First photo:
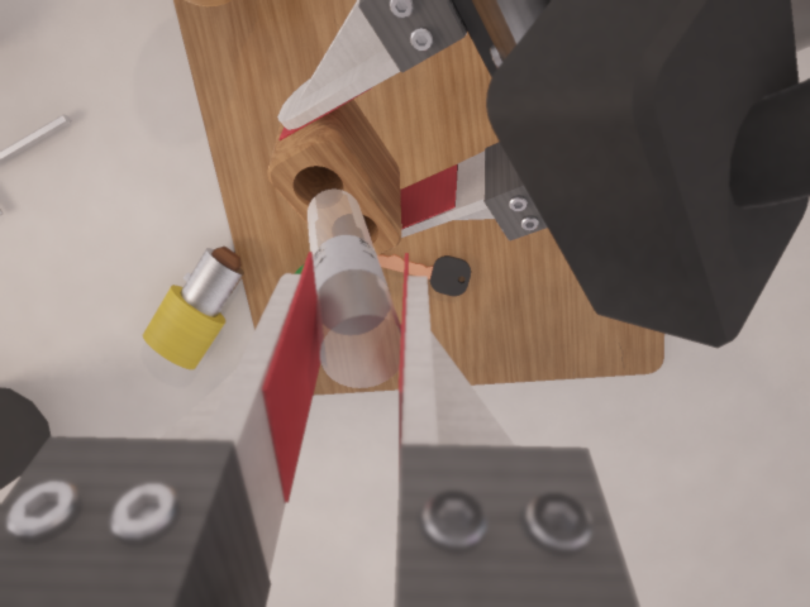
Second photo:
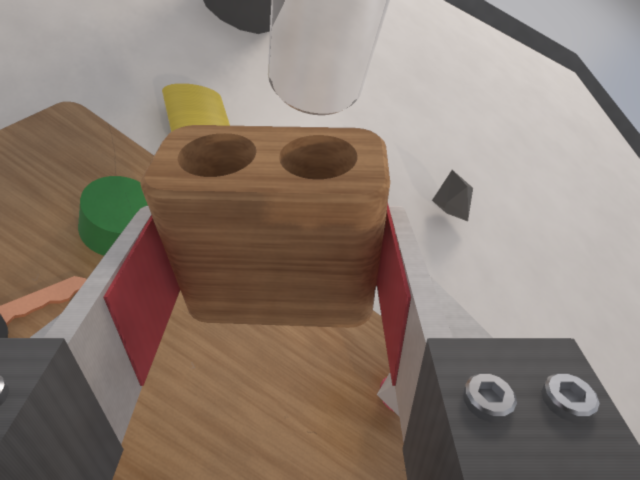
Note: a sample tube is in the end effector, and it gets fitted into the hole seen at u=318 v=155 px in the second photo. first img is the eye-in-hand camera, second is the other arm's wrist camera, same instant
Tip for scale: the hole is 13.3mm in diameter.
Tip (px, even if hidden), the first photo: (334, 213)
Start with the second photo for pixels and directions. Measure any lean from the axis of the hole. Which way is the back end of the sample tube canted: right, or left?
It's canted right.
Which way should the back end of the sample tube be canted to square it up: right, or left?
It should be canted left.
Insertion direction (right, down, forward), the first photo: [-0.03, -0.72, 0.69]
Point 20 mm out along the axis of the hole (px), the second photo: (316, 31)
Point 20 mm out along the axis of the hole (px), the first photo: (311, 236)
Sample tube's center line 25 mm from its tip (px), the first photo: (343, 256)
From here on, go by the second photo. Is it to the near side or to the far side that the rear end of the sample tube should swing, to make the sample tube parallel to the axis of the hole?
Far side
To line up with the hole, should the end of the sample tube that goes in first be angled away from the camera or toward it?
toward
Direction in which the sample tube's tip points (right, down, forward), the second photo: [-0.15, 0.46, 0.87]
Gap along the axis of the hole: 15.6 mm
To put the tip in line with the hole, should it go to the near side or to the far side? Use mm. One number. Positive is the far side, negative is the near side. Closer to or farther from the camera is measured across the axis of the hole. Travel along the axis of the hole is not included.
6.2
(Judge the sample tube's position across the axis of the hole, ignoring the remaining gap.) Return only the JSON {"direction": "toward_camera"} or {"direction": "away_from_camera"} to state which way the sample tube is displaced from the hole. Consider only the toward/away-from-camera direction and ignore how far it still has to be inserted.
{"direction": "toward_camera"}
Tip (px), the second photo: (315, 83)
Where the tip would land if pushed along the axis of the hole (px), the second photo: (316, 177)
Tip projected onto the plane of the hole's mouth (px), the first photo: (337, 177)
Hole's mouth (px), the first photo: (318, 187)
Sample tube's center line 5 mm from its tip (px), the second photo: (320, 51)
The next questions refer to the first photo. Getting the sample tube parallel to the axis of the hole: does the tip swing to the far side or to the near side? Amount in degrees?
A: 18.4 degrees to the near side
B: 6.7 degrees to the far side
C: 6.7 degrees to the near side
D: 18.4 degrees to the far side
A
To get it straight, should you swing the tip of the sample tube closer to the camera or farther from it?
closer
